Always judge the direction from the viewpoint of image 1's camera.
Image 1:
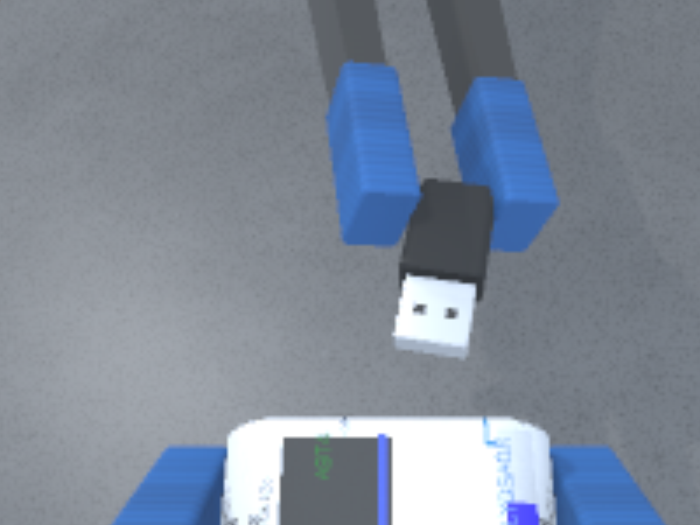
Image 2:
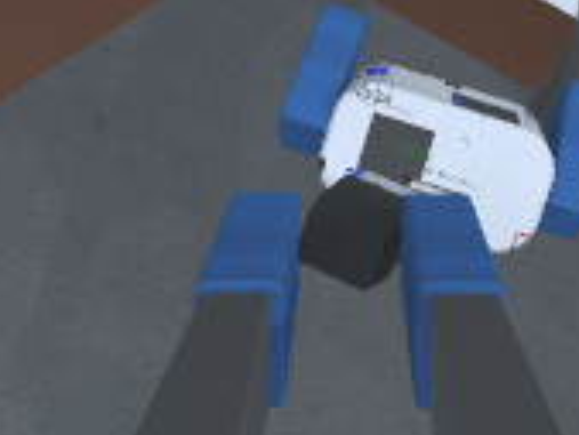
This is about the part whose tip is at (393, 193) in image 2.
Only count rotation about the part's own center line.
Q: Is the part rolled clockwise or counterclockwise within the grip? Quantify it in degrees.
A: 18° counterclockwise

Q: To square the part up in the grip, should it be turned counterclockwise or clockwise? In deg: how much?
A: 18° clockwise
